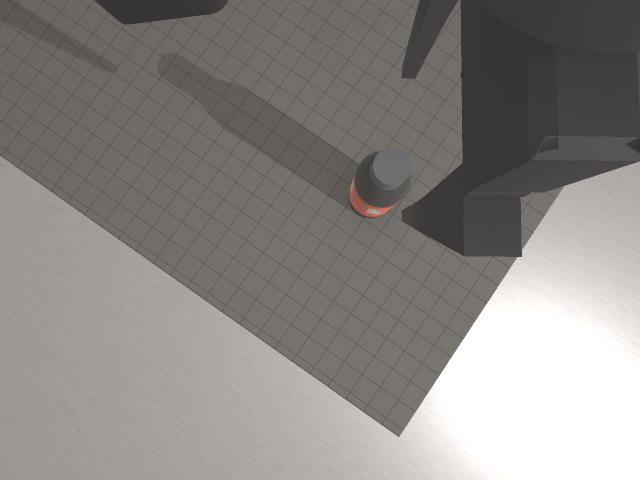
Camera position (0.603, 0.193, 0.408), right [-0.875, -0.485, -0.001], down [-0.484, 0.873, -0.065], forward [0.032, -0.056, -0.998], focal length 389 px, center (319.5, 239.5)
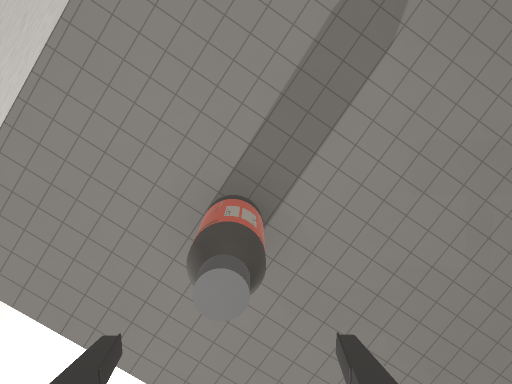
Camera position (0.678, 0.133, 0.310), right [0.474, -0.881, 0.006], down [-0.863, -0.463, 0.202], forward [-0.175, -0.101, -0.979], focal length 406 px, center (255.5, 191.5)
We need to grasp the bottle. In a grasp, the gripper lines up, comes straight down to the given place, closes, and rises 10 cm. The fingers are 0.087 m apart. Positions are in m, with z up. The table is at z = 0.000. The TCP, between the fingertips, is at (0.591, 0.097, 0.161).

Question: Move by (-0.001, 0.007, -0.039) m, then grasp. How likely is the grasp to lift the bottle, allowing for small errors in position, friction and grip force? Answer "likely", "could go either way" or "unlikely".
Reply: likely

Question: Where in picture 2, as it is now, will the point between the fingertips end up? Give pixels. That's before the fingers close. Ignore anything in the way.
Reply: (220, 294)

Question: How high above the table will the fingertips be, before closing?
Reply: 0.121 m

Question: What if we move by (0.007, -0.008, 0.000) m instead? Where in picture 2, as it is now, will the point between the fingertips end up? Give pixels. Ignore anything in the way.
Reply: (254, 338)

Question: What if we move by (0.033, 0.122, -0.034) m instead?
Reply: (24, 123)

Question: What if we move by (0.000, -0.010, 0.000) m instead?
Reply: (251, 353)
